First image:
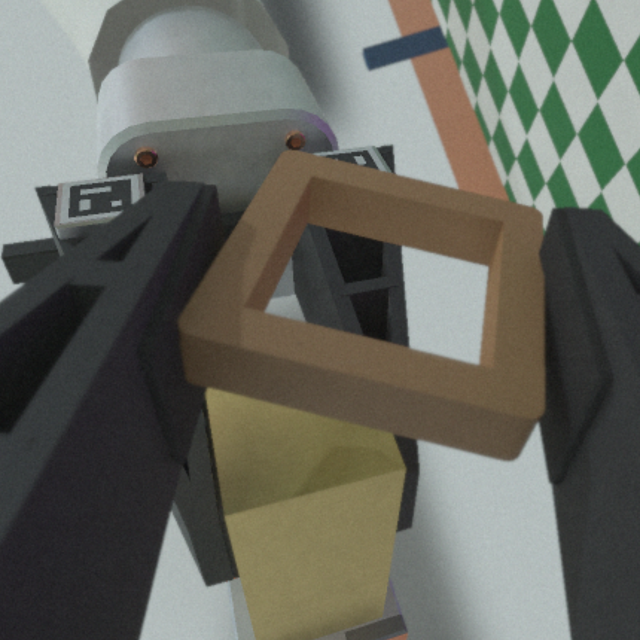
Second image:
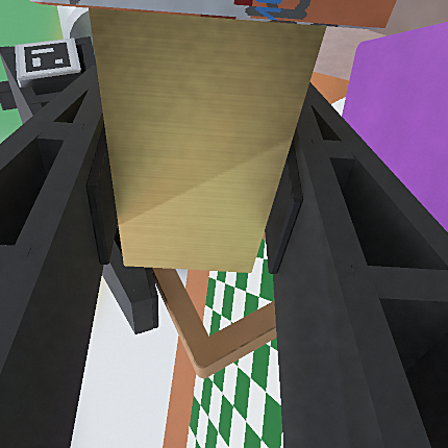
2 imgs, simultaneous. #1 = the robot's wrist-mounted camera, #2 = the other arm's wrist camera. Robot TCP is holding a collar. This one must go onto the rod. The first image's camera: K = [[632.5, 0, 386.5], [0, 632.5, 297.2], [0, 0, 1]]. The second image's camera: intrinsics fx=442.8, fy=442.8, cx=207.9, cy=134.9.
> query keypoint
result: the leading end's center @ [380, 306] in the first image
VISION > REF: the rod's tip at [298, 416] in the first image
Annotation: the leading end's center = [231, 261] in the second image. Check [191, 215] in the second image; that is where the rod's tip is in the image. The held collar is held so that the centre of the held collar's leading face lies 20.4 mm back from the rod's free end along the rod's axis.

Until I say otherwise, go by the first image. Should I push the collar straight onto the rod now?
No. Swing the collar's tail end 5.6° left, pivoting on its leading end. Twist it 28.7° counterclockwise, as seen from its tail end. Move the collar 10.5 mm left and 1.8 mm closer to the camera. Then slide it straight on.
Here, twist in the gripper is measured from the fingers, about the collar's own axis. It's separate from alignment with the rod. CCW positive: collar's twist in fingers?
-8.9°
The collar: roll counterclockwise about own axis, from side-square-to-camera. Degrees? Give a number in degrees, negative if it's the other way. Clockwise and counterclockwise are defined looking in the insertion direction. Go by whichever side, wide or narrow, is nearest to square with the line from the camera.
-2.5
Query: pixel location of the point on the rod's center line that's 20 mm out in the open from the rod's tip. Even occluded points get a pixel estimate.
[292, 319]
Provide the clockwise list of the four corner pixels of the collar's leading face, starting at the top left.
[282, 194], [525, 252], [519, 467], [177, 381]
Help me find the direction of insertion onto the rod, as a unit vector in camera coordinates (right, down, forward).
[-0.06, 0.71, 0.70]
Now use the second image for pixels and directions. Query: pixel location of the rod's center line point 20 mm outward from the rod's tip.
[187, 262]
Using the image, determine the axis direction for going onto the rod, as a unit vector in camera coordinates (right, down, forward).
[0.07, -0.69, -0.72]
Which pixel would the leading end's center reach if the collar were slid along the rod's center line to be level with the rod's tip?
[242, 214]
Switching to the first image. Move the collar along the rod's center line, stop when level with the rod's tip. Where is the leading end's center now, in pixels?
[372, 405]
